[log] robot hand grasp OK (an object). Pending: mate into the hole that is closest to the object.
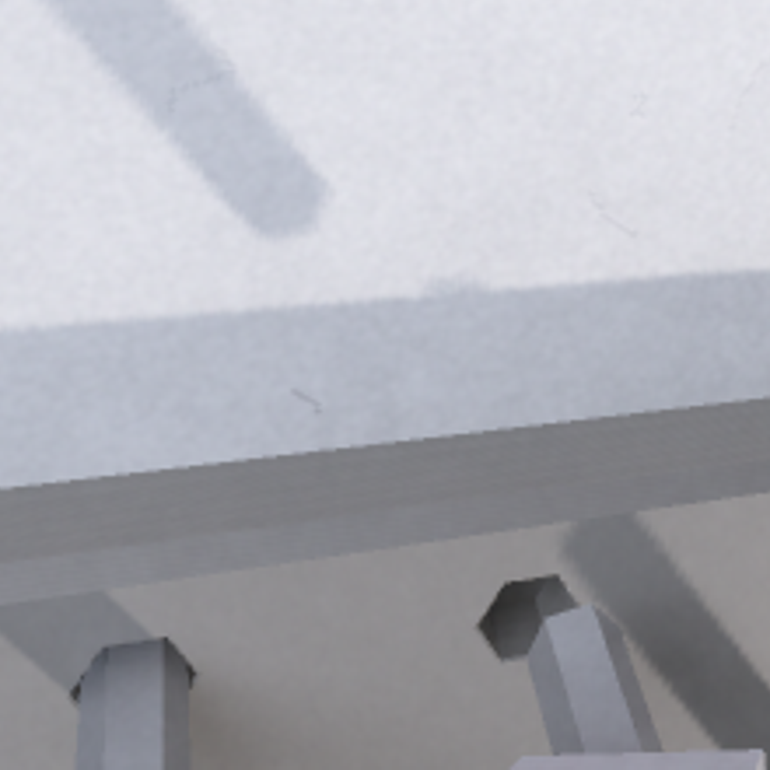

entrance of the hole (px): (529, 618)
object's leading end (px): (572, 639)
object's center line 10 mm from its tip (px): (605, 744)
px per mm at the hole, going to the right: 17.3
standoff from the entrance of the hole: 8.8 mm
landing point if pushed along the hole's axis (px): (546, 566)
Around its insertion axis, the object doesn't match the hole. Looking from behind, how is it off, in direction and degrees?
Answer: Counter-clockwise by 11°
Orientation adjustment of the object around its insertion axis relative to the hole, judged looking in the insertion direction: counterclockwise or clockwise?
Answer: clockwise
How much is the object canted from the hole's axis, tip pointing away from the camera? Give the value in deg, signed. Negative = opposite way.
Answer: -3
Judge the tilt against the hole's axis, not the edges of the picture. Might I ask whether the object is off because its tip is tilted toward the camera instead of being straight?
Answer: Yes
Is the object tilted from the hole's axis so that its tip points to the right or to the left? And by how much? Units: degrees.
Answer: 1° right
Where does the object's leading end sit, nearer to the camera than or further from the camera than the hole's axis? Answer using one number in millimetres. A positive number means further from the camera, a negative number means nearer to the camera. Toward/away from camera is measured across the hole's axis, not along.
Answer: -3.1
